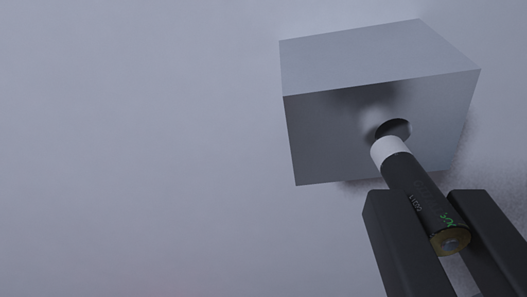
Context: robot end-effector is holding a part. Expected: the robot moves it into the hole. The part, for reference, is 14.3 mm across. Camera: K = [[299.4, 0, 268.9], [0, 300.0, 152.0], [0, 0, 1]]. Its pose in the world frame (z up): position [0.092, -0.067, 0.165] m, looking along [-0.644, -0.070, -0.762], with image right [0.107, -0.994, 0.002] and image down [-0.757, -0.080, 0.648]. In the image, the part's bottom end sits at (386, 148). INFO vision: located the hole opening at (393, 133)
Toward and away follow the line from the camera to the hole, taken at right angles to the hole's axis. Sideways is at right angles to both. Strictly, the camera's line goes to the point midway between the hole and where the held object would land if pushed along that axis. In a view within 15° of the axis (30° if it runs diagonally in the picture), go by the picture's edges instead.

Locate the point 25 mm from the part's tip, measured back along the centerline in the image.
(411, 187)
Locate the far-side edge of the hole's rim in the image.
(398, 145)
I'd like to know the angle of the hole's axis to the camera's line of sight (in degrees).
42°
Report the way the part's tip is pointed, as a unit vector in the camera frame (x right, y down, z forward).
[-0.05, -0.57, 0.82]
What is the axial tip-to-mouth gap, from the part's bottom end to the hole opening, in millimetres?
4.4 mm
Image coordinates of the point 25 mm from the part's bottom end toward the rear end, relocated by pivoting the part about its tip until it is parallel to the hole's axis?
(406, 191)
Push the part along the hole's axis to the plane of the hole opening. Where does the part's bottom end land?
(383, 142)
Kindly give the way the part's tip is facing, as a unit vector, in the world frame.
[-0.10, 0.04, -0.99]
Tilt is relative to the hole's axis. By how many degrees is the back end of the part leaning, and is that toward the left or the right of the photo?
5°, toward the right.
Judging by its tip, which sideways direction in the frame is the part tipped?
Left
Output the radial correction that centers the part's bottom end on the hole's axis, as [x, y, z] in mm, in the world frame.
[5.5, -2.4, 0.0]
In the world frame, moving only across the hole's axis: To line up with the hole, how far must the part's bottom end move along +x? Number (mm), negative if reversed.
5.5
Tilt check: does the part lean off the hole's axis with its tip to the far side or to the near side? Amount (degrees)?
far side, 3°
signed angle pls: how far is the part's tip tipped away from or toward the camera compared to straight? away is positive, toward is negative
+3°
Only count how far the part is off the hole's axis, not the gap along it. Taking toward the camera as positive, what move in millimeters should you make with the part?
2.7 mm
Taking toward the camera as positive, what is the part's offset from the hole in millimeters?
-2.7 mm
